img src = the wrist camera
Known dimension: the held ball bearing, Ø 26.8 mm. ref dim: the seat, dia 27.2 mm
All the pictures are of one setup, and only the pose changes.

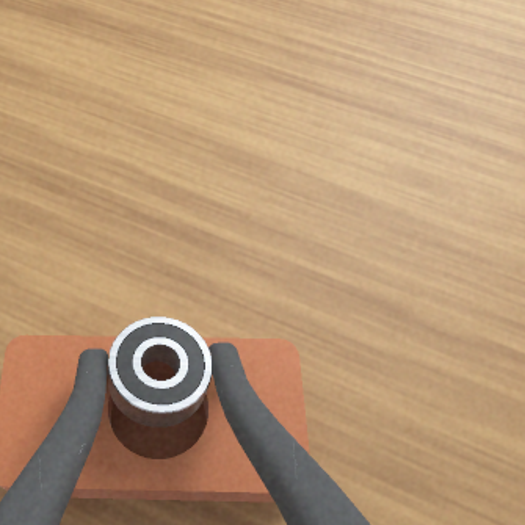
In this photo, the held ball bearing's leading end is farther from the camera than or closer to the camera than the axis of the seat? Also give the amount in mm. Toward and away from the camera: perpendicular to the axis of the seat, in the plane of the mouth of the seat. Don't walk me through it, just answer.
farther, 6.8 mm
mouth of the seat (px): (158, 407)
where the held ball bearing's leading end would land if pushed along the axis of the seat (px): (157, 382)
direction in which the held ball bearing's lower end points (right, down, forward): [-0.06, 0.54, 0.84]

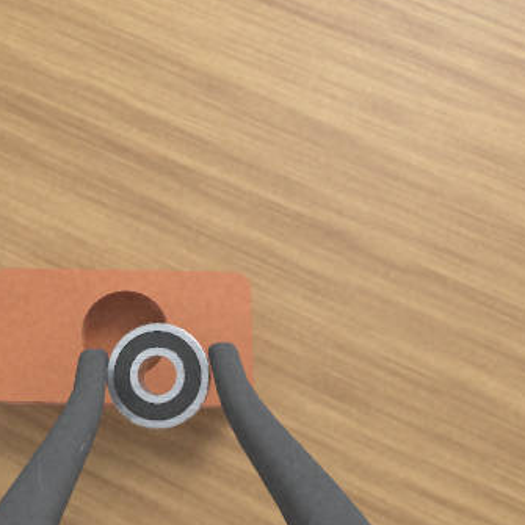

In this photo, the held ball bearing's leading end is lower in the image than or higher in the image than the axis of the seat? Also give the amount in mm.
lower, 15.0 mm
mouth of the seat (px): (124, 333)
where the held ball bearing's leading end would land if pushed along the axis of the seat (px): (161, 382)
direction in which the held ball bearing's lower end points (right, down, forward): [0.15, 0.19, 0.97]

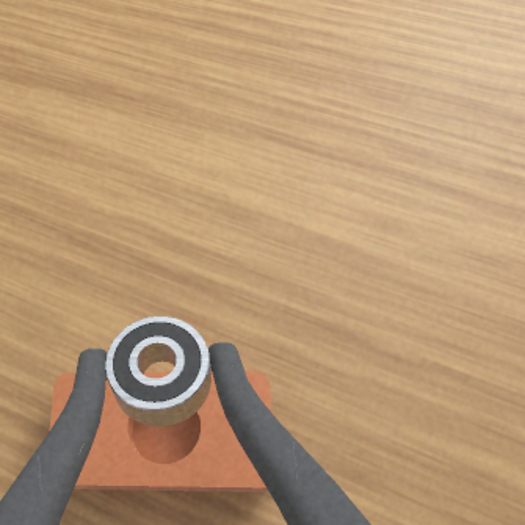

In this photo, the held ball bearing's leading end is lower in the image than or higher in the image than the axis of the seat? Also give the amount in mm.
higher, 0.4 mm
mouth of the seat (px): (164, 425)
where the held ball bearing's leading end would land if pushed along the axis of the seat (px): (182, 424)
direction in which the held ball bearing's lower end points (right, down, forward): [0.14, 0.58, 0.80]

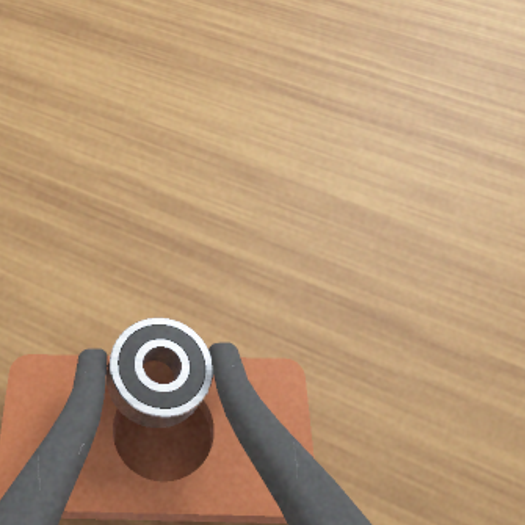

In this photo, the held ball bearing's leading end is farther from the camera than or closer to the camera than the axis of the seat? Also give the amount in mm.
farther, 12.2 mm
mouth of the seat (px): (163, 428)
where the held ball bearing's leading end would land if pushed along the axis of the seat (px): (155, 384)
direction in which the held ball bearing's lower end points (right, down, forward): [-0.15, 0.48, 0.87]

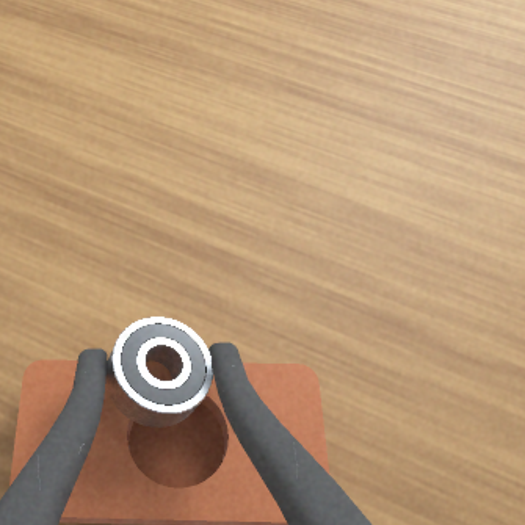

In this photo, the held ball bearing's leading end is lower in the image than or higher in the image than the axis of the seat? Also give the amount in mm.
higher, 13.5 mm
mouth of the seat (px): (177, 434)
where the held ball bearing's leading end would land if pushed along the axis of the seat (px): (153, 385)
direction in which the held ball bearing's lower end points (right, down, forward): [-0.24, 0.53, 0.81]

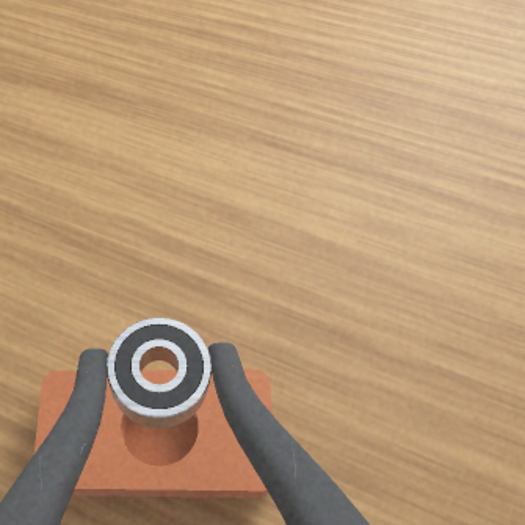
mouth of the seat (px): (159, 425)
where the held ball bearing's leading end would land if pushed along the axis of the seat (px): (168, 425)
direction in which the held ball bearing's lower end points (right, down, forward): [0.02, 0.47, 0.88]

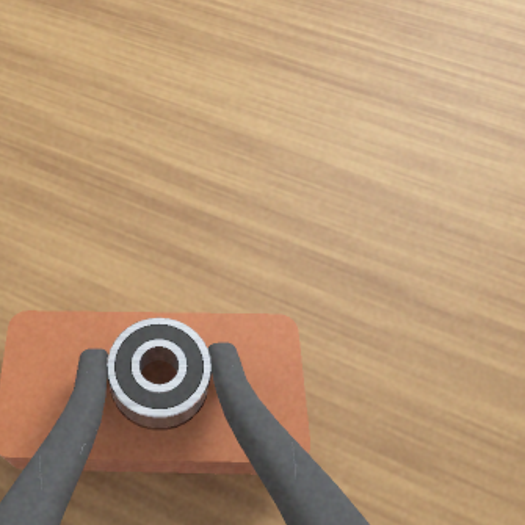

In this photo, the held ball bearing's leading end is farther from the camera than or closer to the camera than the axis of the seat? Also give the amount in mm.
0.0 mm
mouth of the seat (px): (159, 380)
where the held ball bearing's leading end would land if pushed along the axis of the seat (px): (159, 380)
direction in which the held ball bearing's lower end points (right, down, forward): [0.02, 0.47, 0.88]

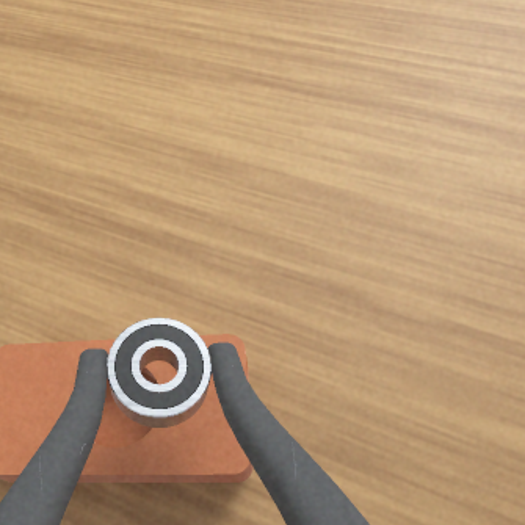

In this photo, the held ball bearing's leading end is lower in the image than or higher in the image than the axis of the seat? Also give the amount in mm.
higher, 0.4 mm
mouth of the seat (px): (117, 402)
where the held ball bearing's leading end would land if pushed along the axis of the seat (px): (171, 397)
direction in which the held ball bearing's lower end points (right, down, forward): [0.02, 0.47, 0.88]
